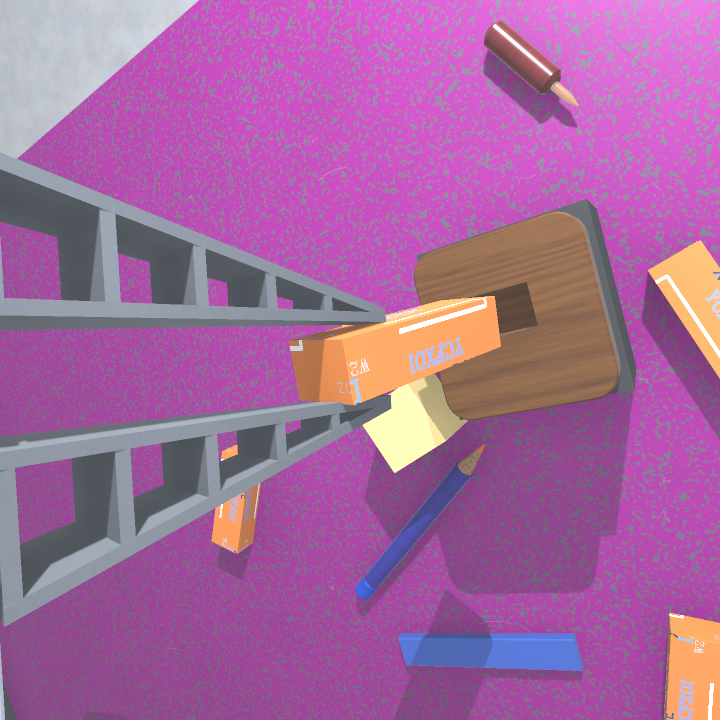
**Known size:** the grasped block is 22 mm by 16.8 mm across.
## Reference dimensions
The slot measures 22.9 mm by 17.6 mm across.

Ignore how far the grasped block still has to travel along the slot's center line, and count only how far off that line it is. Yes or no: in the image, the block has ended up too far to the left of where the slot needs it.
Yes

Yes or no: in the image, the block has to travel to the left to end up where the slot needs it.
No

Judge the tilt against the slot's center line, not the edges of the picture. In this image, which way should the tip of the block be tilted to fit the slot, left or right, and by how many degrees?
Left, 19 degrees

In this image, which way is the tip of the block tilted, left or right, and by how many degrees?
Right, 19 degrees

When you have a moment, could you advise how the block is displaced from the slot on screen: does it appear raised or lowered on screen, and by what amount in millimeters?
Lowered, 1.1 mm

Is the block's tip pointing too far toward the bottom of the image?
No

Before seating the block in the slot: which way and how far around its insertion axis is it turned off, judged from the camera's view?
clockwise 9°

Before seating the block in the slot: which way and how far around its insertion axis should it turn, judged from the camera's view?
counterclockwise 9°
